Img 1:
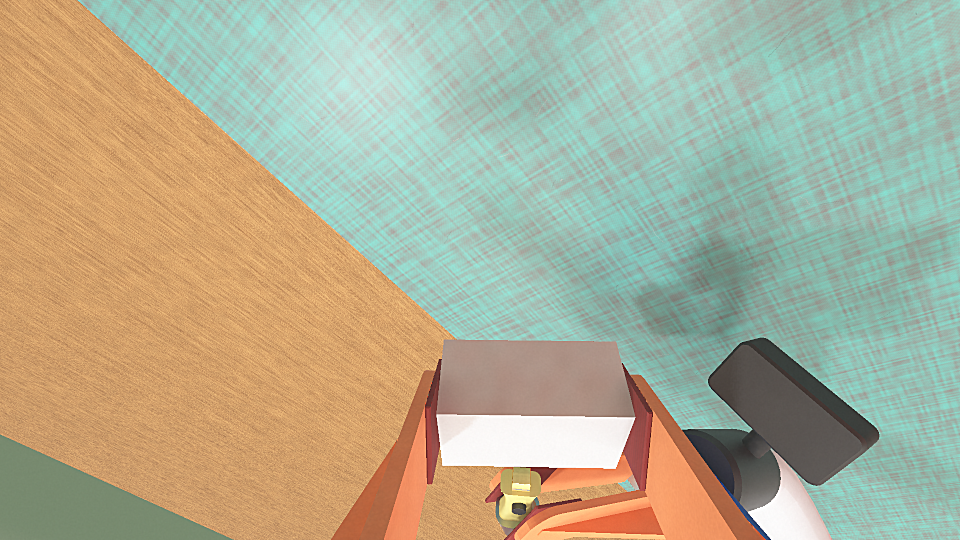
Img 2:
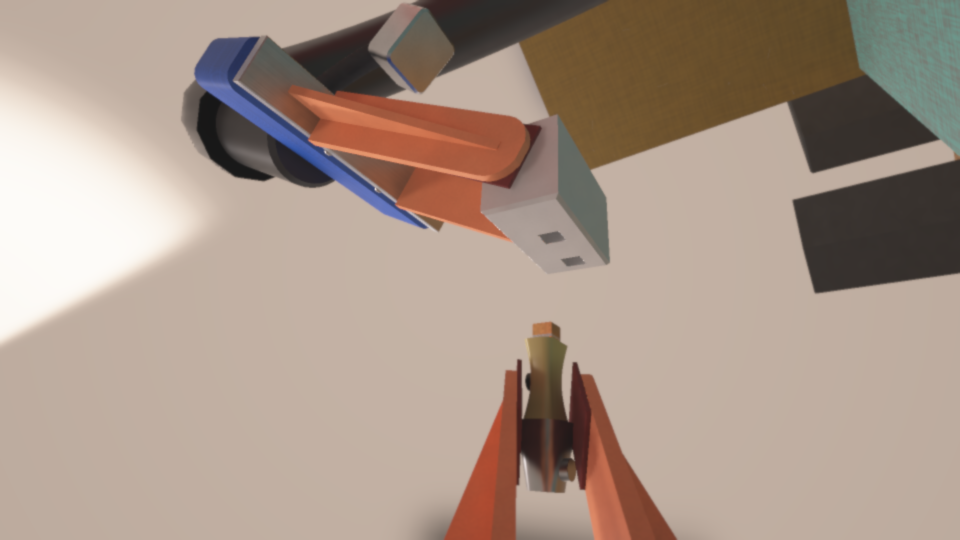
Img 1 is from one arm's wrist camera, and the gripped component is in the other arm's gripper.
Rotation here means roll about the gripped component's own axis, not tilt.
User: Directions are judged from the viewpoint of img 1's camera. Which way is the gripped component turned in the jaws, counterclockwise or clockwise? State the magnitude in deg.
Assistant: 31° clockwise
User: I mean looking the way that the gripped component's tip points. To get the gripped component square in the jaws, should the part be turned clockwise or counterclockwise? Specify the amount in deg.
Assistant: 31° clockwise
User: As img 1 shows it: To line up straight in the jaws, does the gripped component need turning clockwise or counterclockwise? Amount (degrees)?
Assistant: 31° counterclockwise
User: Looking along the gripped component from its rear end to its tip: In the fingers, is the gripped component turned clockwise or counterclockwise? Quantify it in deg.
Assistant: 31° counterclockwise
